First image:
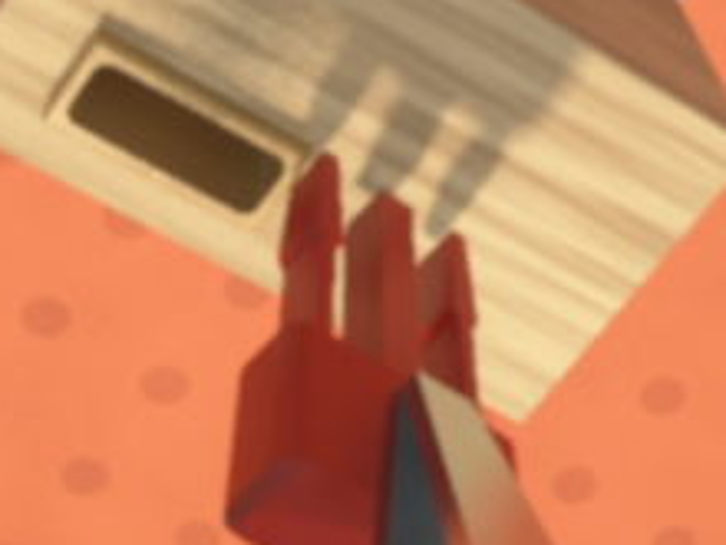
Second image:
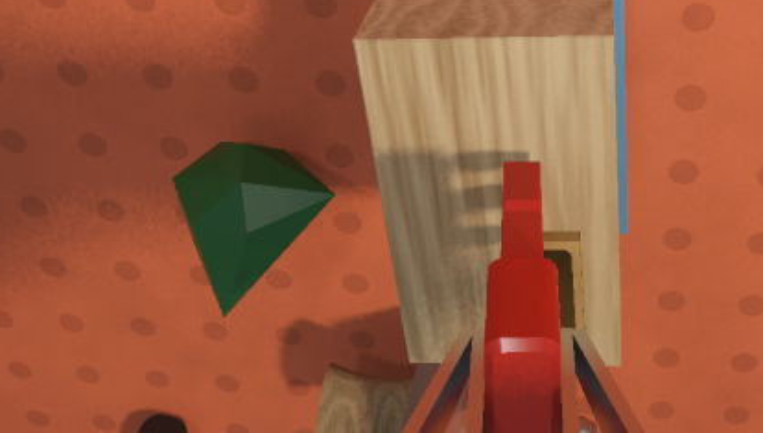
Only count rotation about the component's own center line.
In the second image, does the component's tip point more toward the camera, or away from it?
Away
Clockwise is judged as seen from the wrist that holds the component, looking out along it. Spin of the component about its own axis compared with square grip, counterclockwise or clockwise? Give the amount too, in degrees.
0°
